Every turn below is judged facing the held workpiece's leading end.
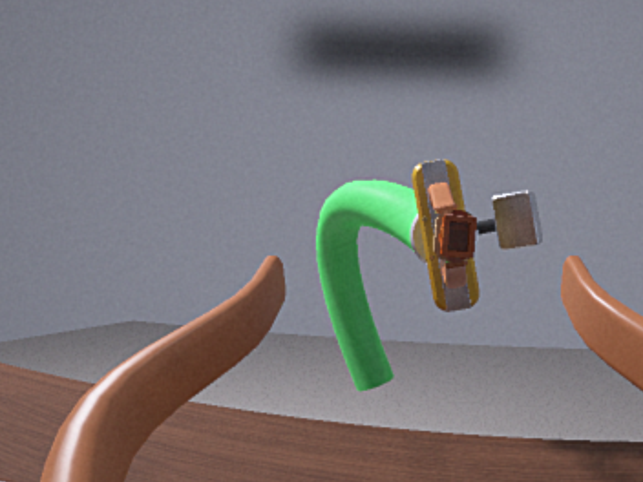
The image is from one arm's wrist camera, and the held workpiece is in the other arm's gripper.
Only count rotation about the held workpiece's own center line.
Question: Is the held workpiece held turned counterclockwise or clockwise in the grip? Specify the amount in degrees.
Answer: 15 deg clockwise
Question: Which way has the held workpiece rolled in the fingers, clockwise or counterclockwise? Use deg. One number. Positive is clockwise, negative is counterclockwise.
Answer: 15
